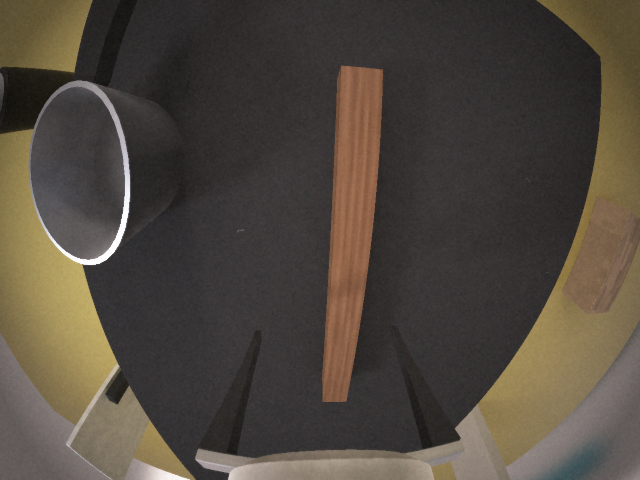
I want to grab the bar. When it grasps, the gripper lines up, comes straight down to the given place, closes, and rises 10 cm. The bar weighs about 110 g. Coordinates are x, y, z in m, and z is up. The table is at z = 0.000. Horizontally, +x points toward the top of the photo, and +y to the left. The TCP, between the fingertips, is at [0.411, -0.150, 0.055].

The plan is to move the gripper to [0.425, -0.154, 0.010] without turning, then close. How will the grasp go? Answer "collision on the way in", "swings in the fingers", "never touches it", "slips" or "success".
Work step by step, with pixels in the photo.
Open fingertips: [276, 278] and [384, 274]
Their height above the table: 0.010 m
Way in: clear.
The fingers overlap it by 0.020 m from their tips.
Width at the pads: 0.022 m
Once gripped, the pads press on it head-on.
Weight: about 110 g
Center of mass: [345, 276], 0.003 m horizontally from the middle of where it's gripped
The pads can hold that.
Answer: success
